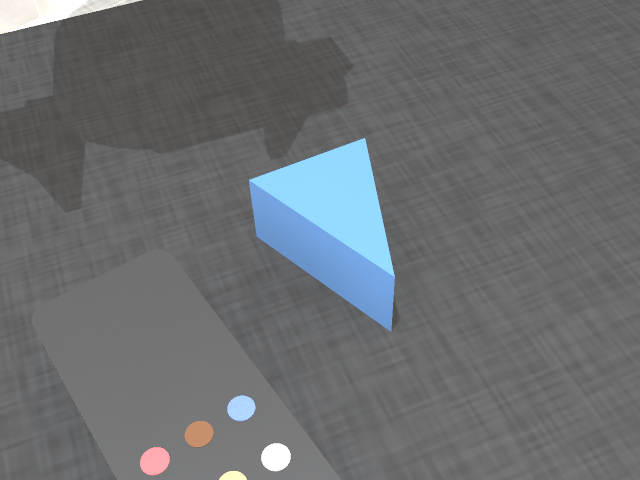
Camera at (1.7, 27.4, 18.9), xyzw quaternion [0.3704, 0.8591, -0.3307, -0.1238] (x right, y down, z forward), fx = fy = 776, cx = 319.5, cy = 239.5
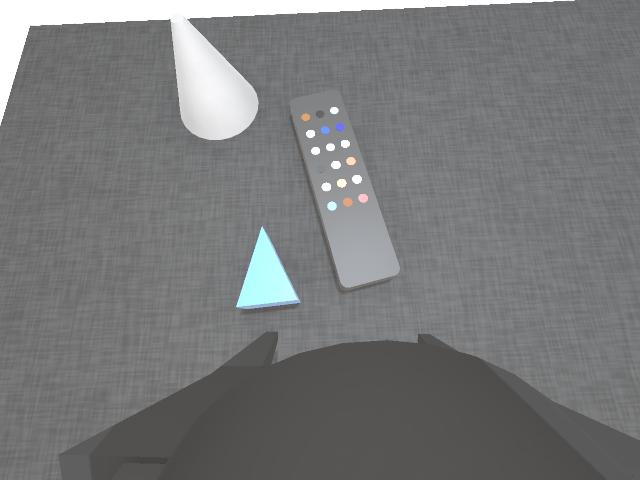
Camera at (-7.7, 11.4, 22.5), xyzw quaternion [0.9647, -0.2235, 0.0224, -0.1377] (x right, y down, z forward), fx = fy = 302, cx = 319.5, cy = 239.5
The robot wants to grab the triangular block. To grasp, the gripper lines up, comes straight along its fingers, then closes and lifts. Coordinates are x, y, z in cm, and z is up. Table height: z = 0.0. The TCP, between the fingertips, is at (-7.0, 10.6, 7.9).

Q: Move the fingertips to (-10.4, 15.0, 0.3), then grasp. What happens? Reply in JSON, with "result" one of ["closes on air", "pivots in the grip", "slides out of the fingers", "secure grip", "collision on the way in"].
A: {"result": "secure grip"}
